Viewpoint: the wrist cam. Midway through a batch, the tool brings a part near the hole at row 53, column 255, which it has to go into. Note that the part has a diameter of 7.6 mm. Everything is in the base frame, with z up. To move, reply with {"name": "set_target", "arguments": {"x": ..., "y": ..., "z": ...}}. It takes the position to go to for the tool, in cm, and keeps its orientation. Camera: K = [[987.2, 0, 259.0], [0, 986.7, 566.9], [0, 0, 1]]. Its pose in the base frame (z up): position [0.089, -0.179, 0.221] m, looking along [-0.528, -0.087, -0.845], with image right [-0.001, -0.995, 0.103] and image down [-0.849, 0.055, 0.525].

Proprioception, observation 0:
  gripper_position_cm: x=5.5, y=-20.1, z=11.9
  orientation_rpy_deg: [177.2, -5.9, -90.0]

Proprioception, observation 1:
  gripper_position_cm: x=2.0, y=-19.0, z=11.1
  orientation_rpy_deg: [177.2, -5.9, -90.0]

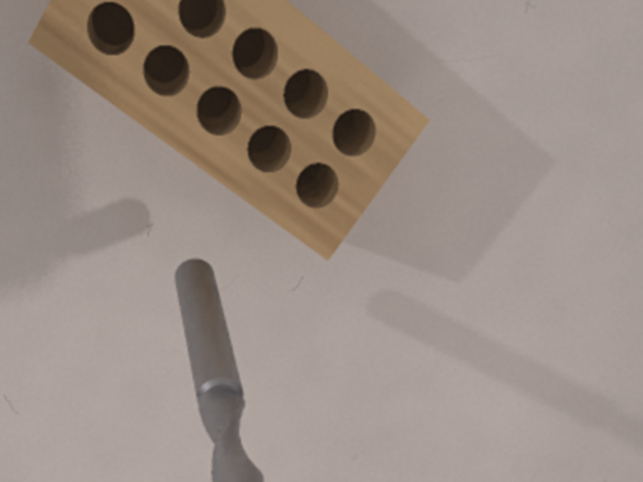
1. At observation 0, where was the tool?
x=5.5, y=-20.1, z=11.9
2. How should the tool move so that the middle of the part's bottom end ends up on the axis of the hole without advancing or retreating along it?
{"name": "set_target", "arguments": {"x": 5.7, "y": -20.2, "z": 11.1}}
